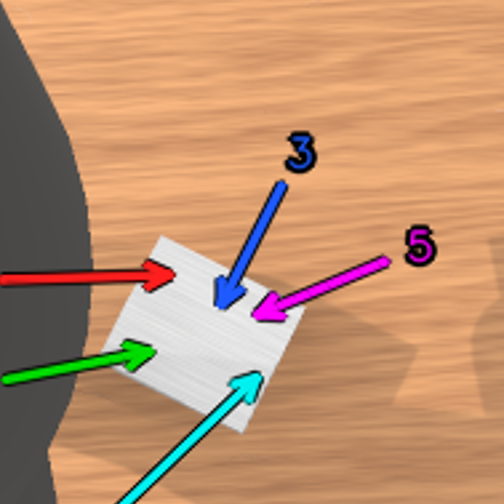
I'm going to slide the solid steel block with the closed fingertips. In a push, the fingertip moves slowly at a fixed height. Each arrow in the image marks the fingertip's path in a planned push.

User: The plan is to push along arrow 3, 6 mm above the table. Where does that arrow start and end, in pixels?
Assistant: From (281, 185) to (221, 304)

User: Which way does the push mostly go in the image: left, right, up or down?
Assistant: down

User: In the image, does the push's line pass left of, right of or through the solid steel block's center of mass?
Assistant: Through it

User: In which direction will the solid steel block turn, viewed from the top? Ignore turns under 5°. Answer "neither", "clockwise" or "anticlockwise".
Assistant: neither
